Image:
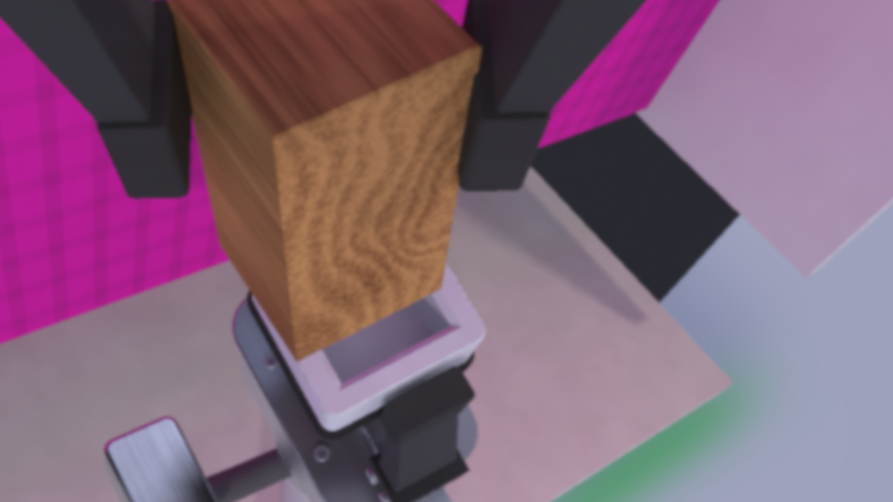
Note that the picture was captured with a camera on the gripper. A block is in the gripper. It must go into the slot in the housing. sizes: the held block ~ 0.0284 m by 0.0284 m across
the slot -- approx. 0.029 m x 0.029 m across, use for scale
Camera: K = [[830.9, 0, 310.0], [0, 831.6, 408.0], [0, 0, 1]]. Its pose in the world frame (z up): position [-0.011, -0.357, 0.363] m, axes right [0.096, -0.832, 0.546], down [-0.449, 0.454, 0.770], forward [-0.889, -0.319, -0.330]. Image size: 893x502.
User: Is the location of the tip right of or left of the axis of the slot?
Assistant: left
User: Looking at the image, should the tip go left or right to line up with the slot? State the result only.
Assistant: right
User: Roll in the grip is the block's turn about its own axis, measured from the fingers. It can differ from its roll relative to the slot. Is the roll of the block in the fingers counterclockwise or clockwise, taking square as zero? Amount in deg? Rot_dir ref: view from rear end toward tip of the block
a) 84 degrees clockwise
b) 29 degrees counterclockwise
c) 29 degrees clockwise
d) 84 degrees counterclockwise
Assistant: b
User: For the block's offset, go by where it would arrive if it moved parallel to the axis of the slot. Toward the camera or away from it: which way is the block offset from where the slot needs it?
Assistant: Toward
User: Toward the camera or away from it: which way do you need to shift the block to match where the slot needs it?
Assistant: Away
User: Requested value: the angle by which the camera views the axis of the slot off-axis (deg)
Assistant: 20 degrees
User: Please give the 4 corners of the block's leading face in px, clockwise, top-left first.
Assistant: (220, 245), (355, 182), (441, 289), (296, 363)
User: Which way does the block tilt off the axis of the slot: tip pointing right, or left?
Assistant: right
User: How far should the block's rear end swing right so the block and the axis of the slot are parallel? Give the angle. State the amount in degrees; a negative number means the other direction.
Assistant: 6
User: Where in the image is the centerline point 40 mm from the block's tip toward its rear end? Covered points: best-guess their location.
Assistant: (321, 83)
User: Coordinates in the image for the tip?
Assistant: (328, 267)
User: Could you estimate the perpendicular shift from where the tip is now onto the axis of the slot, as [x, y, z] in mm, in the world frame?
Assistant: [3.4, -13.8, -2.6]
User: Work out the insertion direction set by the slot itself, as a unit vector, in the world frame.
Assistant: [-0.96, -0.20, -0.17]
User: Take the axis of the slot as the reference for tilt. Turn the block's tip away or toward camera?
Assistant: away
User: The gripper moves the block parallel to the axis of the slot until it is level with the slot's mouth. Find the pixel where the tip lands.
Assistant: (321, 341)
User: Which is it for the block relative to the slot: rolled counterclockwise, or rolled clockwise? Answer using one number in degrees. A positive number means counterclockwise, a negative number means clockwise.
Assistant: 1
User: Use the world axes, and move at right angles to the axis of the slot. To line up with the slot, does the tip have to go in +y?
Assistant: no
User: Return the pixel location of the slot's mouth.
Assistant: (366, 299)
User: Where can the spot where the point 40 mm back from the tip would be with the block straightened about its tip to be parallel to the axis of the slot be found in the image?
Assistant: (339, 150)
